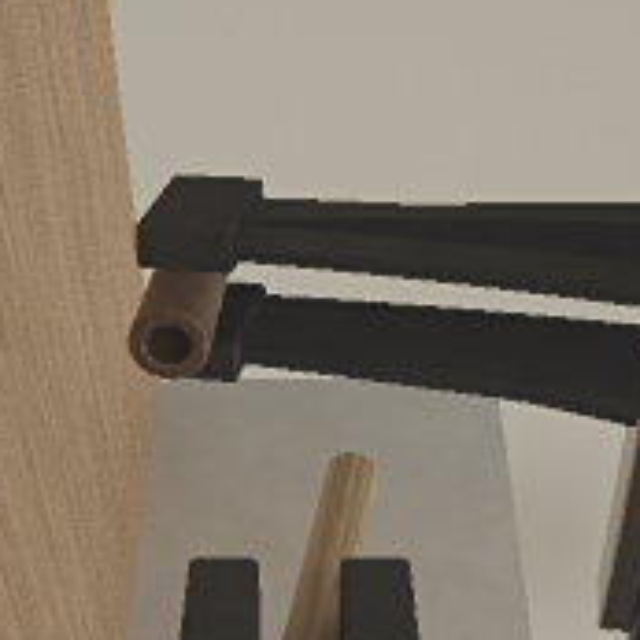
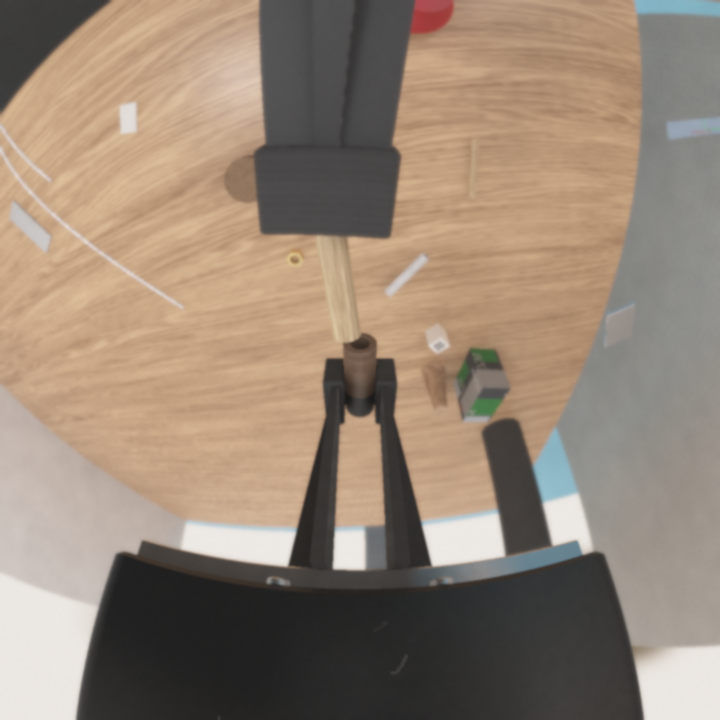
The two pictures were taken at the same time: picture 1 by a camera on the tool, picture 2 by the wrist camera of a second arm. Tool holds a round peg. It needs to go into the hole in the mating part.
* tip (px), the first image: (352, 471)
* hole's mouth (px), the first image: (167, 346)
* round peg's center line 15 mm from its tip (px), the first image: (331, 562)
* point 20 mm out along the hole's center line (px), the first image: (141, 427)
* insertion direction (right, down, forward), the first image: [0.09, -0.63, 0.77]
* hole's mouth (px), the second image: (359, 342)
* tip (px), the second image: (347, 334)
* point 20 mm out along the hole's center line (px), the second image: (359, 289)
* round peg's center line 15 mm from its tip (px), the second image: (336, 269)
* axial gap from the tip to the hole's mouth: 24 mm
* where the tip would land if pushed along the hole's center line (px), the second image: (349, 405)
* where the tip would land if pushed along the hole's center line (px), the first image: (358, 369)
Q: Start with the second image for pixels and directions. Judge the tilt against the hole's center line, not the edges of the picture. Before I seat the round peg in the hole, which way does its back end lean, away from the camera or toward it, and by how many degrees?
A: Away from the camera, by 7.3 degrees.
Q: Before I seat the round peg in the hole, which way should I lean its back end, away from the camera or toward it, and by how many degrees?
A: Toward the camera, by 7.3 degrees.
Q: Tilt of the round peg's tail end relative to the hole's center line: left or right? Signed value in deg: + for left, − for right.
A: +6.7
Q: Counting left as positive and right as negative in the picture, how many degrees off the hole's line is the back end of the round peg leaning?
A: 6.7°
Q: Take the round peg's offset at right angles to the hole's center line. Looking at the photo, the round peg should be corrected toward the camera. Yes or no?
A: No
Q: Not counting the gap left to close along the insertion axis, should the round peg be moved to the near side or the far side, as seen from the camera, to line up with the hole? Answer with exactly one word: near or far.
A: far
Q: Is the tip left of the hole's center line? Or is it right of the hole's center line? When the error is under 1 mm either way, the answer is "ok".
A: left
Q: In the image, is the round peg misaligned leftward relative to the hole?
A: Yes
